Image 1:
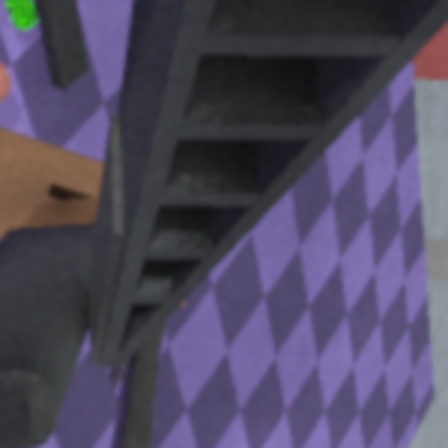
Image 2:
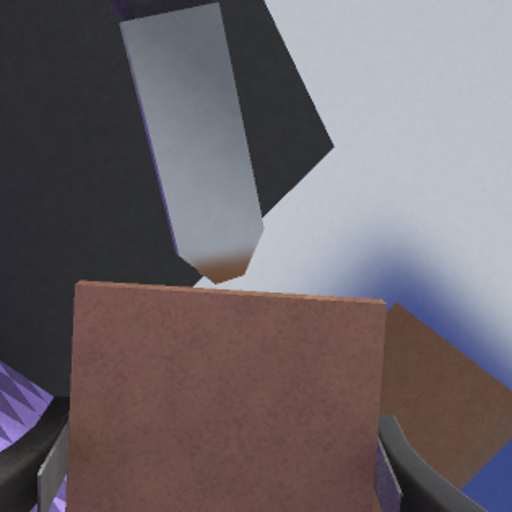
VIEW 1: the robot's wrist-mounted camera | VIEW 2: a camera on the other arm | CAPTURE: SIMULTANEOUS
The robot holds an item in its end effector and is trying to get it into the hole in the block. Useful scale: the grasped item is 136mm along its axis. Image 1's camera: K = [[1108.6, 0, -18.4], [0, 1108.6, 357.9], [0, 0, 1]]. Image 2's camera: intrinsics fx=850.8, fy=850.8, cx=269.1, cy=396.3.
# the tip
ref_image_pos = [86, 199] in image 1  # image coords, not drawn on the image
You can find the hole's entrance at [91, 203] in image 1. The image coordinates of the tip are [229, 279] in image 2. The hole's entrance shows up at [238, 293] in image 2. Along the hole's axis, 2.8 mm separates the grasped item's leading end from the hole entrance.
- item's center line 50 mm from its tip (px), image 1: [58, 247]
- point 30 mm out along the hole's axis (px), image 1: [132, 193]
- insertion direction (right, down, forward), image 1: [-0.17, -0.08, 0.98]
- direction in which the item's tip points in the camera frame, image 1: [0.19, -0.30, 0.93]
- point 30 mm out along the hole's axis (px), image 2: [246, 144]
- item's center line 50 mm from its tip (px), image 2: [170, 14]
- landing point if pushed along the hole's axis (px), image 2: [228, 293]
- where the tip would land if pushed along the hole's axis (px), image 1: [83, 200]
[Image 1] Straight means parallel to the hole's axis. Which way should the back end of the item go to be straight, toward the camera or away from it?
Away from the camera, by 23.3°.
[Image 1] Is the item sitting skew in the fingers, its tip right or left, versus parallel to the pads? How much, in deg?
right, 9.3 degrees
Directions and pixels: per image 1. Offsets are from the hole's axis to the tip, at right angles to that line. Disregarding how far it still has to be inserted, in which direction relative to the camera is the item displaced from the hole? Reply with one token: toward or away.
toward
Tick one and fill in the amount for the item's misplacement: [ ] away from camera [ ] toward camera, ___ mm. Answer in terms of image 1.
Toward camera, 1.6 mm
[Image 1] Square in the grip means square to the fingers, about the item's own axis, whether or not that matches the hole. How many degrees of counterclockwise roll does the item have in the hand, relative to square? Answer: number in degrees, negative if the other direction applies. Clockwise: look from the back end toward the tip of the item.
6.1
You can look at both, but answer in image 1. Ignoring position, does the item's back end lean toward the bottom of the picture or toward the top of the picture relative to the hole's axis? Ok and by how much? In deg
down, 8.1 degrees
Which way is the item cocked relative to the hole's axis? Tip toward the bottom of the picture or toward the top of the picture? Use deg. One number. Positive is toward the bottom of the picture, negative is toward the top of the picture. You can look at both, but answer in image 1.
-8.1
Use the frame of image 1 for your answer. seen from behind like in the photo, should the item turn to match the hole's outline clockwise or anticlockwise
clockwise
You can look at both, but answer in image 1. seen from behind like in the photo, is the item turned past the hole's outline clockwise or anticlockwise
anticlockwise
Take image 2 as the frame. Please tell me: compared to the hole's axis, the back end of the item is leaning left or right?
left
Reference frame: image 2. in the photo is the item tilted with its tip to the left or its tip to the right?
right
